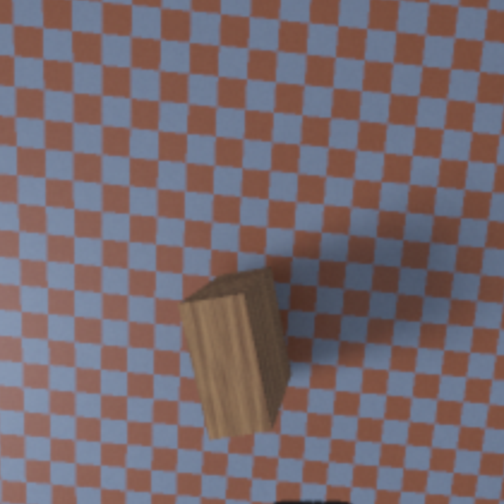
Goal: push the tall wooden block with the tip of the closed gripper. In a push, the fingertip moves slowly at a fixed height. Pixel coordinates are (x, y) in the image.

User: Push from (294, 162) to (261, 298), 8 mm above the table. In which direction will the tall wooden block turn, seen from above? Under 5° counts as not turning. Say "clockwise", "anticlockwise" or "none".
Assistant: none
